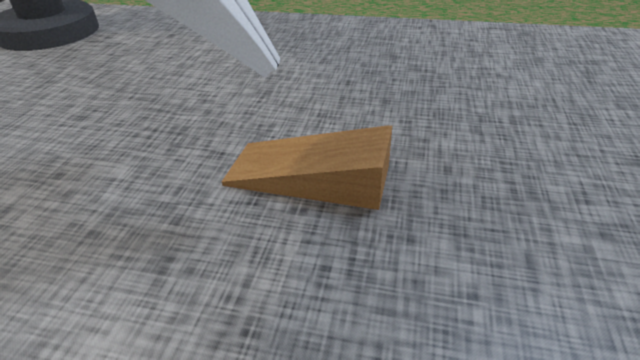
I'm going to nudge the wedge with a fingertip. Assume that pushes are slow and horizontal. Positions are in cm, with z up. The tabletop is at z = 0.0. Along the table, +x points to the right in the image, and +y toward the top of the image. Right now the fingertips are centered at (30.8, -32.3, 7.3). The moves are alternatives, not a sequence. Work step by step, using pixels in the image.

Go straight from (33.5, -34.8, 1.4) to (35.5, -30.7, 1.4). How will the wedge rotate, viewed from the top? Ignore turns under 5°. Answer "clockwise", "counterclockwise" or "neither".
Center of mass: (326, 165)
Path: (344, 220) to (378, 162)
Looking along the push, its line passes 2.6 cm right of the center of mass.
Pushing on the right turns it counterclockwise.
Answer: counterclockwise

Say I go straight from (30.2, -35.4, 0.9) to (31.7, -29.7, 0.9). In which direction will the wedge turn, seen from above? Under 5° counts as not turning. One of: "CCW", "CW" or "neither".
Center of mass: (326, 165)
Path: (268, 239) to (306, 159)
Looking along the push, its line passes 1.2 cm left of the center of mass.
Pushing on the left turns it clockwise.
Answer: CW

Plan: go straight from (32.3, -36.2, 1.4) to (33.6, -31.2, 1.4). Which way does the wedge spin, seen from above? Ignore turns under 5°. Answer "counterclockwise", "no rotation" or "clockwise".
Center of mass: (326, 165)
Path: (315, 244) to (342, 169)
Looking along the push, its line passes 1.0 cm right of the center of mass.
Pushing on the right turns it counterclockwise.
Answer: counterclockwise

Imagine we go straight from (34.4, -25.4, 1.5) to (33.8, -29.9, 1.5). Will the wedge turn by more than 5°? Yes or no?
Center of mass: (326, 165)
Path: (351, 109) to (345, 152)
Looking along the push, its line passes 0.9 cm left of the center of mass.
Pushing on the left turns it clockwise.
Answer: Yes

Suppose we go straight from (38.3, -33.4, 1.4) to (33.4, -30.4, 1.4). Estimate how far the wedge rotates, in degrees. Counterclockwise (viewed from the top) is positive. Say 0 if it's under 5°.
Center of mass: (326, 165)
Path: (449, 196) to (338, 159)
Looking along the push, its line passes 0.1 cm right of the center of mass.
That leaves almost no lever to turn it.
Answer: 0
